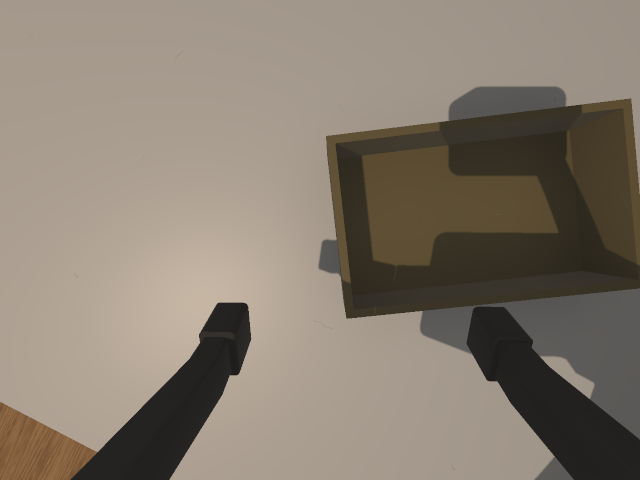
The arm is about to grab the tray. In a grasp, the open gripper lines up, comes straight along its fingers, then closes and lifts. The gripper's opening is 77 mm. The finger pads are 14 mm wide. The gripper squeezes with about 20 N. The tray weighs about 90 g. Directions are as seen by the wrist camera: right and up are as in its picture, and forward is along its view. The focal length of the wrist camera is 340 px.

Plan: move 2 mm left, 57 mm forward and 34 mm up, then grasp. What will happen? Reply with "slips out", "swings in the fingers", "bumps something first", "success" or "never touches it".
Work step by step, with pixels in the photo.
Open fingertips: (268, 231) and (416, 233)
Their height above the table: 24 mm
Way in: clear.
The fingers overlap it by 18 mm from their tips.
Width at the pads: 5 mm
Once gripped, the pads press on it head-on.
Weight: about 90 g
Center of mass: (464, 213)
The pads can hold that.
Answer: success
